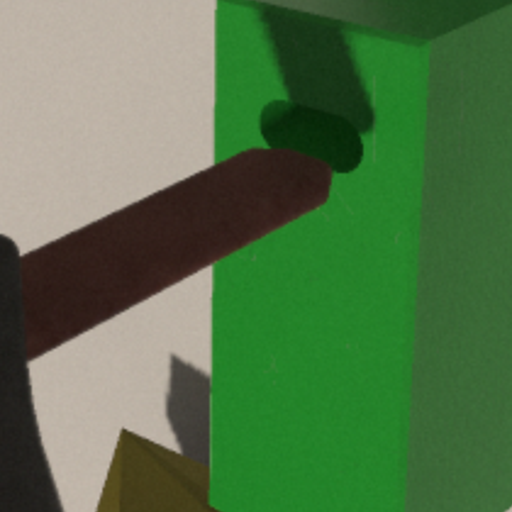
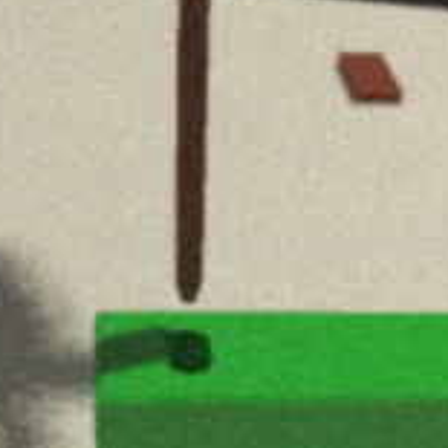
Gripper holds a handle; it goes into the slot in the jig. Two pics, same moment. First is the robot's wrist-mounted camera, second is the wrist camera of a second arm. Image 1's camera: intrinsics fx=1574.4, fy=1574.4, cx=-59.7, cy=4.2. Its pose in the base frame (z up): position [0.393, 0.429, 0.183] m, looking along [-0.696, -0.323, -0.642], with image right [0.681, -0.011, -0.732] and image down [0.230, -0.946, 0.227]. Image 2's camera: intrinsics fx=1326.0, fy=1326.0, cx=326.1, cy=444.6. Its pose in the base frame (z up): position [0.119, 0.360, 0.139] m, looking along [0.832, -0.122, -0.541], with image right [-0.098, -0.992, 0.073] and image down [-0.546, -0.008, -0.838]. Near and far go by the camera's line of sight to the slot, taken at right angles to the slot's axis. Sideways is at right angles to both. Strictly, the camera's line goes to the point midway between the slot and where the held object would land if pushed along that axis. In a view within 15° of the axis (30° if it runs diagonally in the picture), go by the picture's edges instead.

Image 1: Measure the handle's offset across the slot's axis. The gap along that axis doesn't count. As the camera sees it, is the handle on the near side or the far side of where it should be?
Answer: the near side

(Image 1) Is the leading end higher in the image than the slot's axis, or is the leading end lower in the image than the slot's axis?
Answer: lower

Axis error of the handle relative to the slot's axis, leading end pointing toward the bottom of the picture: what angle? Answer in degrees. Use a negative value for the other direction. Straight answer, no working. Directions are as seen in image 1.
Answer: 0.0

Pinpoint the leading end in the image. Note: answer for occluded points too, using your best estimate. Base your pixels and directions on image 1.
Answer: (305, 165)

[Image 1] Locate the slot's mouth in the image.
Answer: (309, 136)

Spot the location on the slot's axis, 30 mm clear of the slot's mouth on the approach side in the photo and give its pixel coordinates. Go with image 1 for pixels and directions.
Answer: (139, 218)

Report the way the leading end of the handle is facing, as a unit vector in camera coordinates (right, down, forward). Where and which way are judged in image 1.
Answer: [0.73, -0.23, 0.64]

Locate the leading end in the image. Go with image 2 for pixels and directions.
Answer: (188, 293)

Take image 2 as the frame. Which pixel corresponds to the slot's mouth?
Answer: (188, 351)

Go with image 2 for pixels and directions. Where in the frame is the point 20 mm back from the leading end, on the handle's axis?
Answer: (190, 170)

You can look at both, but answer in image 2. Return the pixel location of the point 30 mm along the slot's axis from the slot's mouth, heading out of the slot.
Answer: (192, 166)

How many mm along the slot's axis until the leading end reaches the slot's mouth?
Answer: 7.5 mm

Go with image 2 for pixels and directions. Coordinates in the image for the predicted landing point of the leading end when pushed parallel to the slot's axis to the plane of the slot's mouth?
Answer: (187, 336)

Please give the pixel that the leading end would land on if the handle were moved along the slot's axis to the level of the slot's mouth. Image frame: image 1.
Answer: (344, 146)
